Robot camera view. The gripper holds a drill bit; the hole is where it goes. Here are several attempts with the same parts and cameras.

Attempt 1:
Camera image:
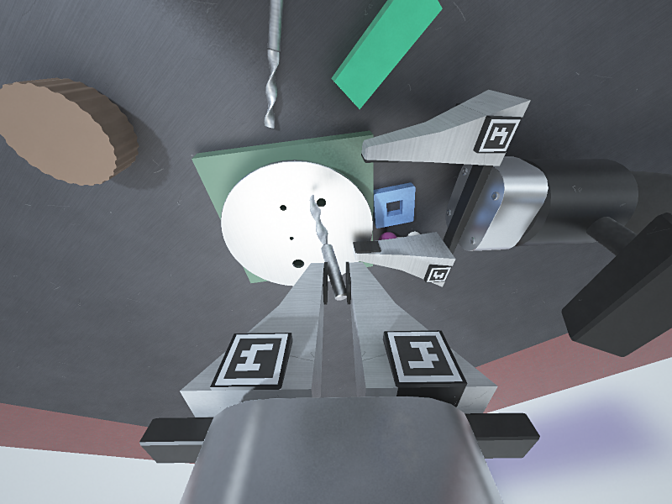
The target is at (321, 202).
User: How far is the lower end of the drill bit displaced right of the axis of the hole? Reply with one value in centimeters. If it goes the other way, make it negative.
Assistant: -0.6

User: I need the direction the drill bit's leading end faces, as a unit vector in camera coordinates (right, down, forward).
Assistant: [-0.26, -0.82, 0.51]

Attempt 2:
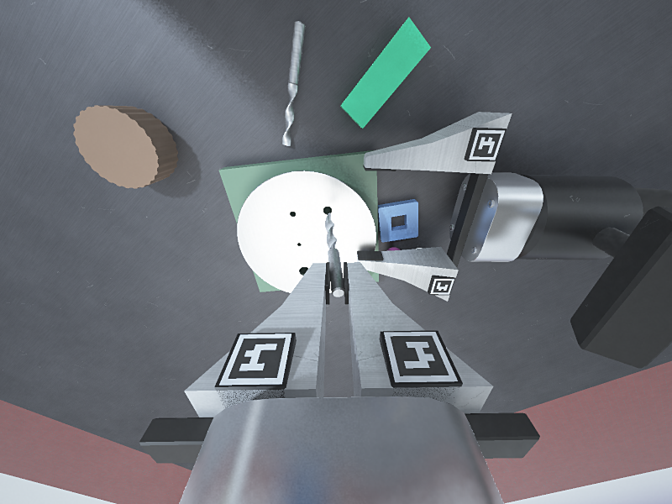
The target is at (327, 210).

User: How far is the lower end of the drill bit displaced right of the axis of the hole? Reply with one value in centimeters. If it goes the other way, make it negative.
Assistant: 0.1

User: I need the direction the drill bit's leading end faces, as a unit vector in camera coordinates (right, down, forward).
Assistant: [-0.09, -0.63, 0.77]

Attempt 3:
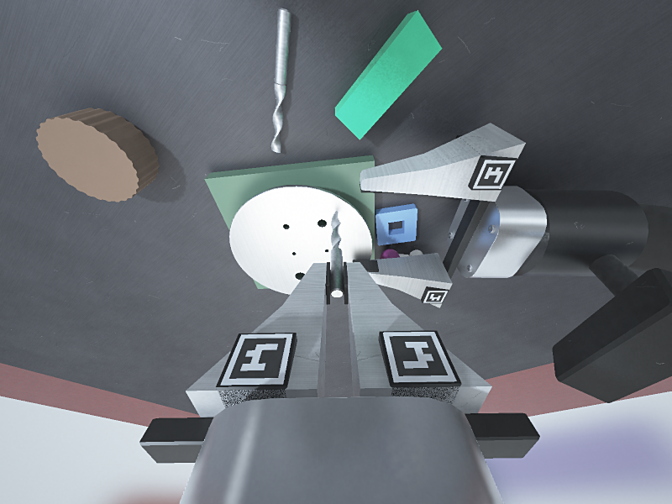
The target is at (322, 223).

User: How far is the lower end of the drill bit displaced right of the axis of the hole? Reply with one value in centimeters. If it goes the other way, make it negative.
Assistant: 1.0

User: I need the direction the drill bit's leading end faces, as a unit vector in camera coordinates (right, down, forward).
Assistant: [-0.01, -0.66, 0.75]

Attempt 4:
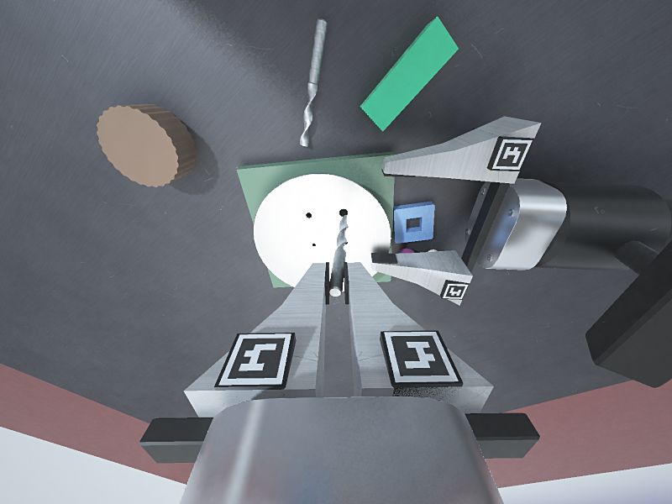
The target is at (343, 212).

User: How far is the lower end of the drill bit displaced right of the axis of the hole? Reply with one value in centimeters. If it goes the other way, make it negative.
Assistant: 0.1

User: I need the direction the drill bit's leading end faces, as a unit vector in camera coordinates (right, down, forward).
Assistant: [0.09, -0.61, 0.79]

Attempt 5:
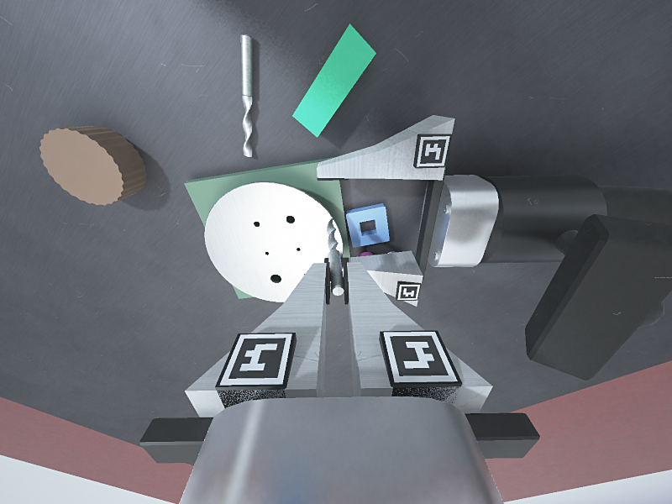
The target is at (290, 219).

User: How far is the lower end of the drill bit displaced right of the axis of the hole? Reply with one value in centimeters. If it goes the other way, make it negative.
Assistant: 2.9

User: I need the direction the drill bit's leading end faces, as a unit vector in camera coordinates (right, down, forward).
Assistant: [-0.07, -0.57, 0.82]

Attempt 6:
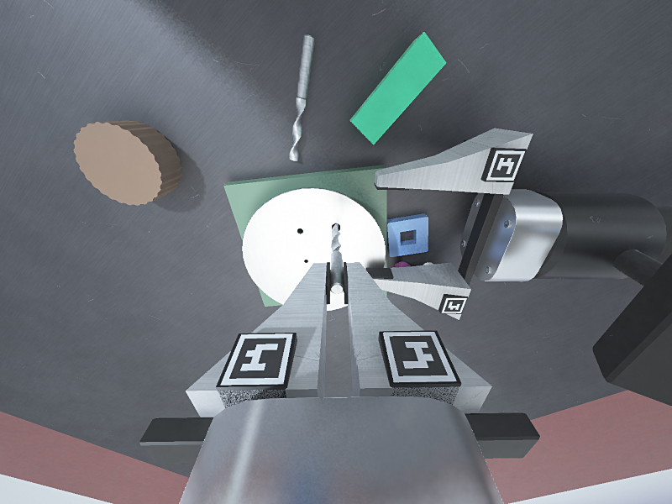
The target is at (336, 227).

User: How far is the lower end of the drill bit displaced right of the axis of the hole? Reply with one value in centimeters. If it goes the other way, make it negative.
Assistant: 0.0

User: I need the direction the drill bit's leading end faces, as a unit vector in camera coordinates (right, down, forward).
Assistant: [-0.01, -0.50, 0.86]
